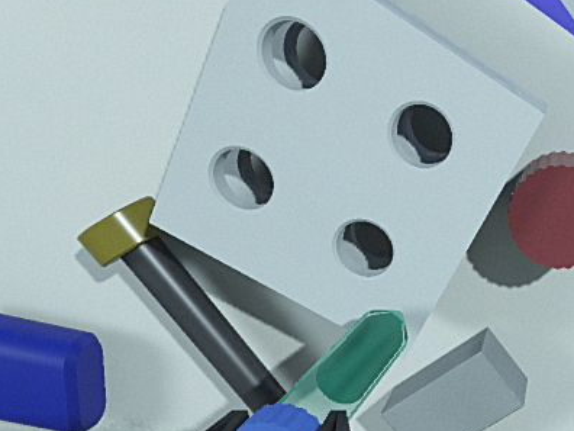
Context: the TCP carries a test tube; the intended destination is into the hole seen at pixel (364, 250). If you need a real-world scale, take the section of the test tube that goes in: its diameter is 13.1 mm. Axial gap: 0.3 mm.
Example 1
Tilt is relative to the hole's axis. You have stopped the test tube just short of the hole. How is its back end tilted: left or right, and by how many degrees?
Left, 6°
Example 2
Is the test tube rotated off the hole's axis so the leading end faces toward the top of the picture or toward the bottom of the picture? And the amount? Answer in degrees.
up, 1°
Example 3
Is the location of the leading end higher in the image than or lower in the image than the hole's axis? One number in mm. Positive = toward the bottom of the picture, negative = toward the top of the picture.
17.7
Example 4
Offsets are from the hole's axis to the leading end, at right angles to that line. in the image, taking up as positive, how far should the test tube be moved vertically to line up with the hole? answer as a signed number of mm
+17.7 mm
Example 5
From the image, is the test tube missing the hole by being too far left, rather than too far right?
No
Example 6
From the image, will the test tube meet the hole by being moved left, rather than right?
Yes
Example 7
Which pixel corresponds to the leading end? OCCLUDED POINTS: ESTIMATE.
(397, 315)
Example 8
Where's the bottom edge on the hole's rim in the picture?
(367, 277)
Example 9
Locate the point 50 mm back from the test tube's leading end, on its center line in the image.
(318, 408)
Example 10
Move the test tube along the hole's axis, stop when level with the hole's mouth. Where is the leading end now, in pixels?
(398, 315)
